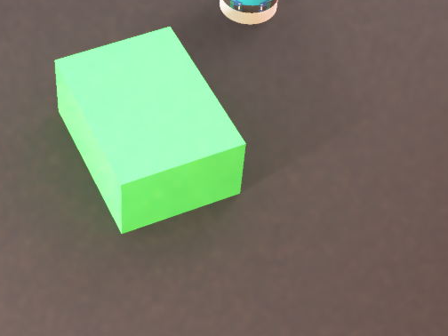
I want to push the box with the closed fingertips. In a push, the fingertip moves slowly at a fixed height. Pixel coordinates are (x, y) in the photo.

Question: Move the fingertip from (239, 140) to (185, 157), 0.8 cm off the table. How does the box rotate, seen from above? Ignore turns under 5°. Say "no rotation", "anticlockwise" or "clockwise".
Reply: clockwise
